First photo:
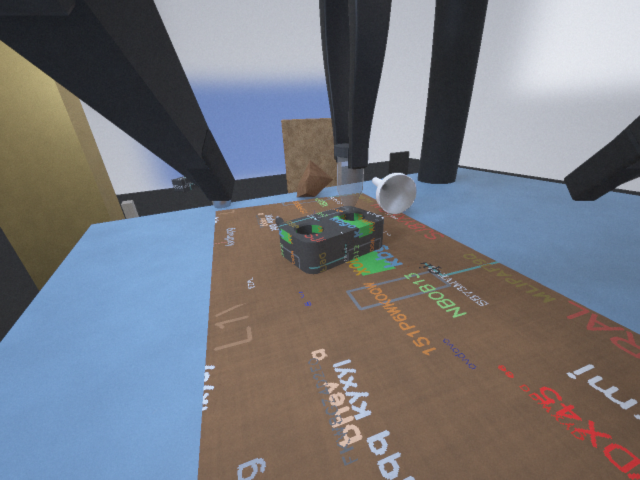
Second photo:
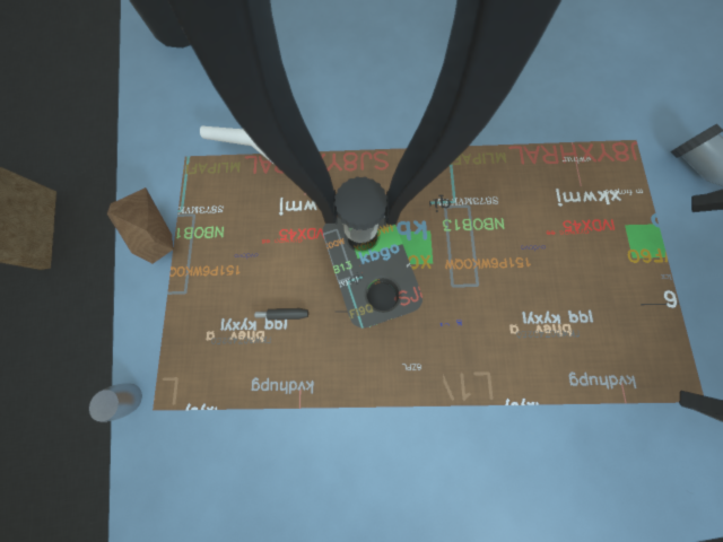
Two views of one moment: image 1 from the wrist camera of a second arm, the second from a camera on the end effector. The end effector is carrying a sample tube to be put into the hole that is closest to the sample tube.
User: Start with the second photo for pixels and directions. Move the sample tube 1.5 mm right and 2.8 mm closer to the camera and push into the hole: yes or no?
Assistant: No. That move goes the wrong way. Tilt the sample tube's rear end 2 degrees left, pivoting on its lower end. Shift the sample tube 1.5 mm right and 2.8 mm farther from the camera. Then guide it straight in.
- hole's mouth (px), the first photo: [352, 215]
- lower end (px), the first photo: [349, 211]
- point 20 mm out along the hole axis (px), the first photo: [352, 195]
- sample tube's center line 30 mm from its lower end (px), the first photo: [350, 179]
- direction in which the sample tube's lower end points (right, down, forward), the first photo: [0.00, 0.89, 0.46]
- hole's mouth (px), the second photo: [362, 235]
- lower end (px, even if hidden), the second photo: [360, 236]
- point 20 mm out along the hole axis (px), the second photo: [361, 225]
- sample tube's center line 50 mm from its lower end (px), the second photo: [360, 207]
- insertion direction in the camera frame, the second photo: [0.03, 0.21, 0.98]
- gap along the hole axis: 4.4 mm
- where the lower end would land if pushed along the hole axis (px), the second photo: [360, 238]
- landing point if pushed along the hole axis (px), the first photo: [349, 215]
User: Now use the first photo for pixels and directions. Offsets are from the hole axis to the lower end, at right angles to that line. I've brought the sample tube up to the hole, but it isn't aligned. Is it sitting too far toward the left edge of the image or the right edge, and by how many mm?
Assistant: The left edge, 3.1 mm
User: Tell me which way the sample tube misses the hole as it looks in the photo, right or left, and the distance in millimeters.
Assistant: Left, 3.1 millimeters
